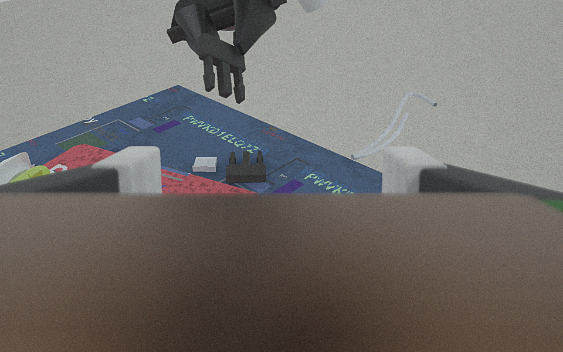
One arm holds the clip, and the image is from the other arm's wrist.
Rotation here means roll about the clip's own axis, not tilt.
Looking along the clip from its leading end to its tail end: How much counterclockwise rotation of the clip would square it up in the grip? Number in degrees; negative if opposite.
-31
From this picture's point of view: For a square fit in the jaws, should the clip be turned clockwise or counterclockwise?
clockwise
